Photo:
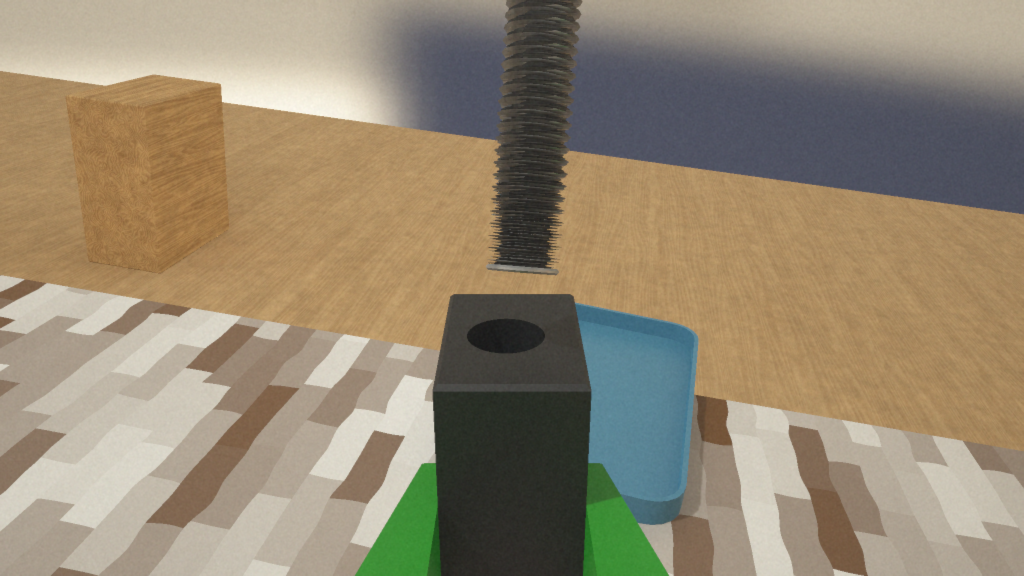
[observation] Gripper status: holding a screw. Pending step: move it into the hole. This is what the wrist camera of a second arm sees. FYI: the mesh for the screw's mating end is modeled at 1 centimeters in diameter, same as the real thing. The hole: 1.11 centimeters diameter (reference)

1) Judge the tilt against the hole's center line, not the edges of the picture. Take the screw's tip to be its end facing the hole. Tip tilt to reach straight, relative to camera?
21° away from the camera.

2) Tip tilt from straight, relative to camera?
21° toward the camera.

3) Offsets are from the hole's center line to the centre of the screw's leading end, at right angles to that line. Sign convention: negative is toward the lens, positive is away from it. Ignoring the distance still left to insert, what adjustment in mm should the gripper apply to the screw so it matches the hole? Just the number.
3

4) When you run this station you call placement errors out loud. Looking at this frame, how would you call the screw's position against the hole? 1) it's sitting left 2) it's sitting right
2

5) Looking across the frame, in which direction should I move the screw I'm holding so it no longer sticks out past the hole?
To the left.

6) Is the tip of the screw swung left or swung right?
It's swung left.

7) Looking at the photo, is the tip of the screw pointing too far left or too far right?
It's pointing too far left.

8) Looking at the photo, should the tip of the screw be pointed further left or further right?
It should be pointed further right.
